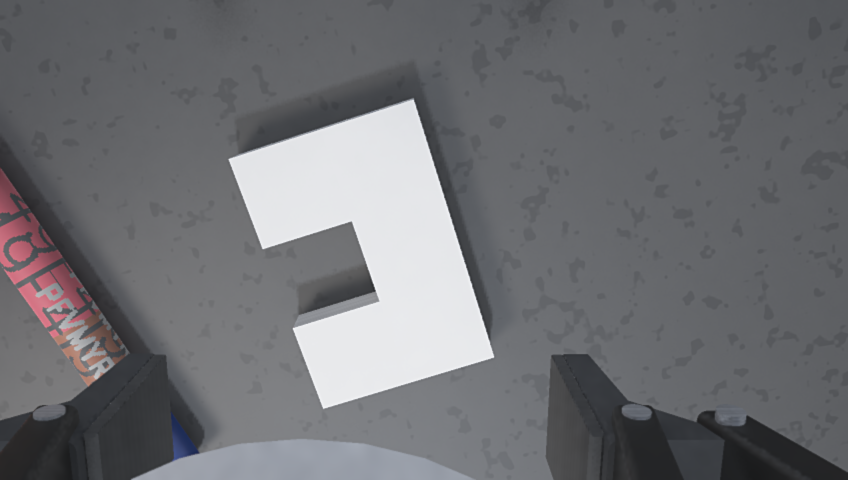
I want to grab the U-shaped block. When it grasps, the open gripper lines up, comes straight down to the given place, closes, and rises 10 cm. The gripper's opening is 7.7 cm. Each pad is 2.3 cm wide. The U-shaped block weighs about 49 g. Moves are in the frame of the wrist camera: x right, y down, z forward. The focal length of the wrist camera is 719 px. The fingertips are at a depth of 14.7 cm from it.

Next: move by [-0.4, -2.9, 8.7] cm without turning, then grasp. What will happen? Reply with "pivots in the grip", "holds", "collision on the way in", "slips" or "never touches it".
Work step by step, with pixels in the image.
Open fingertips: [251, 254] and [488, 255]
Their height above the table: 0.5 cm
Way in: clear.
The fingers overlap it by 0.8 cm from their tips.
Width at the pads: 6.8 cm
Once gripped, the pads press on it about 15° from head-on.
Weight: about 49 g
Center of mass: [375, 254], 0.4 cm horizontally from the middle of where it's gripped
The pads can hold that.
Answer: holds
